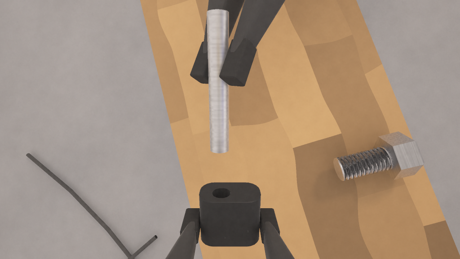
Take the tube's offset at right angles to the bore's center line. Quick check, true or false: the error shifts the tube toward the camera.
True
